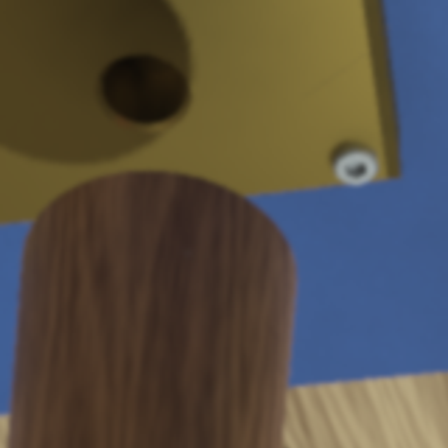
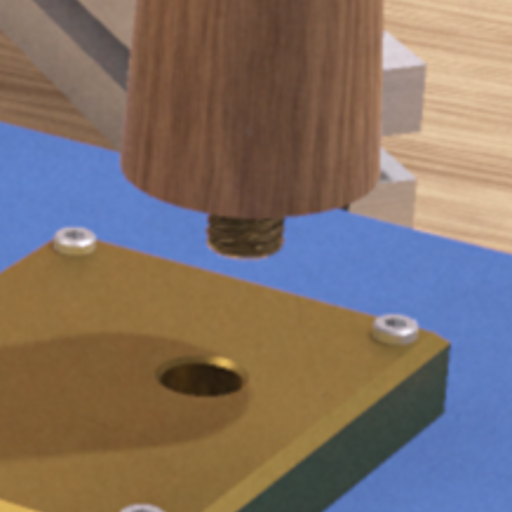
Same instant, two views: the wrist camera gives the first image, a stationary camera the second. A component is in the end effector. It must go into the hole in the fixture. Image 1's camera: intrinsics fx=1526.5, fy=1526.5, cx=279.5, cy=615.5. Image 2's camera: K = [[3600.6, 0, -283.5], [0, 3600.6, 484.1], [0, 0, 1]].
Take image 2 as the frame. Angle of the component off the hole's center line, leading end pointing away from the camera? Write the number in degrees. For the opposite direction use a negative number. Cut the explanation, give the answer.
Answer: 0.0
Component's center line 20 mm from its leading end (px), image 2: (253, 95)
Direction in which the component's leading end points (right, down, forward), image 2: [0.01, 0.88, 0.47]
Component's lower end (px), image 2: (244, 244)
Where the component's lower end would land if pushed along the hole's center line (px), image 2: (236, 373)
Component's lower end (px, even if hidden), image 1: (165, 212)
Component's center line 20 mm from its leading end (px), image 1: (155, 337)
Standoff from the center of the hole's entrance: 18.0 mm
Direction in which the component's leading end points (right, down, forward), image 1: [0.02, -0.85, 0.53]
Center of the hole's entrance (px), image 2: (202, 375)
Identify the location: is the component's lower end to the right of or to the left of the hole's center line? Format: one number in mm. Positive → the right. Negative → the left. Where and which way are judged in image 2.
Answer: 4.3
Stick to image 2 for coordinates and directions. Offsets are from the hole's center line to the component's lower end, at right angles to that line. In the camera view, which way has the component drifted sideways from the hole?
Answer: To the right
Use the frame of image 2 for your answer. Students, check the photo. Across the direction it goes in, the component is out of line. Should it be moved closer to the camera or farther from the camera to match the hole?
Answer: Closer
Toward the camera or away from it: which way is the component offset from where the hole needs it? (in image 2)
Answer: Away
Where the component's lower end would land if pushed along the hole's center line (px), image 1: (173, 112)
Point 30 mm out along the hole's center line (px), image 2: (214, 158)
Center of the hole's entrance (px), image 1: (143, 94)
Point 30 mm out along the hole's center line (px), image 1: (126, 268)
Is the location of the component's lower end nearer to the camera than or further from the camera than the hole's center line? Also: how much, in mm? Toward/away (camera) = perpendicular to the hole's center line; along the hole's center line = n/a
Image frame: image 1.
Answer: 2.2 mm further
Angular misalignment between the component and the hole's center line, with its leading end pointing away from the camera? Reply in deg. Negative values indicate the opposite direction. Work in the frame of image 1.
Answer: 0.0
